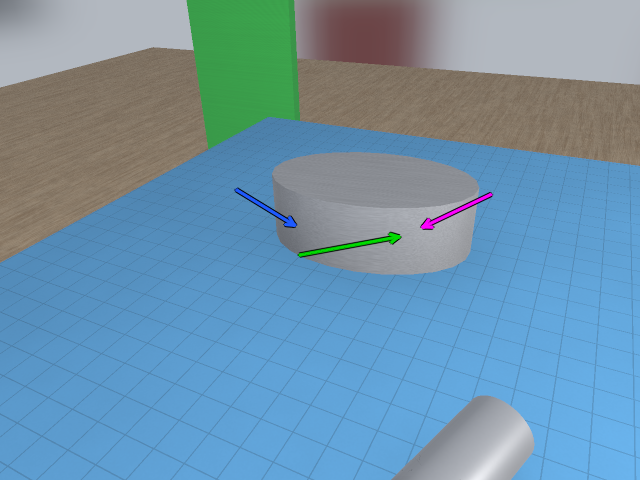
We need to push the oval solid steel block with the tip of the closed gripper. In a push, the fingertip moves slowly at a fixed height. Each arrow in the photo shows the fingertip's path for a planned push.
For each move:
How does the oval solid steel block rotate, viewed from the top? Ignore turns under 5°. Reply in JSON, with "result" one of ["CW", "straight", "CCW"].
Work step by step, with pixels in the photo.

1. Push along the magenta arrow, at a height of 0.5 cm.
Center of mass: [370, 208]
Path: [490, 194] to [423, 226]
Looking along the push, its line passes 1.7 cm left of the center of mass.
Pushing on the left turns it clockwise.
Answer: {"result": "CW"}
